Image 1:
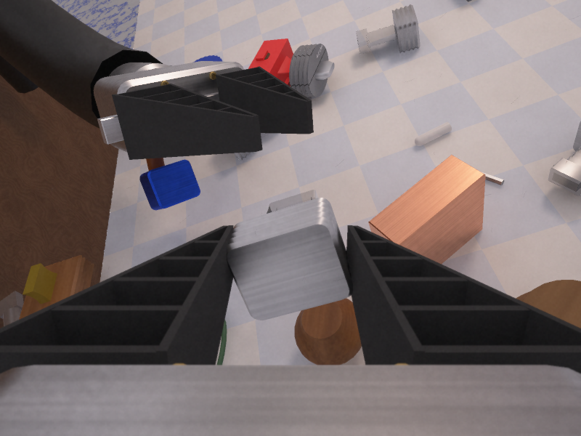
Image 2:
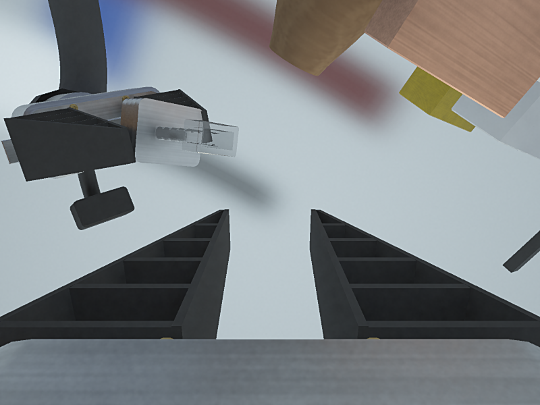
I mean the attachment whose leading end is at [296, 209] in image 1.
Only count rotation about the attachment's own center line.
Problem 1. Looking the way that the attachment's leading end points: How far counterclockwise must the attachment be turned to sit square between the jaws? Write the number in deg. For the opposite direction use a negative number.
-19
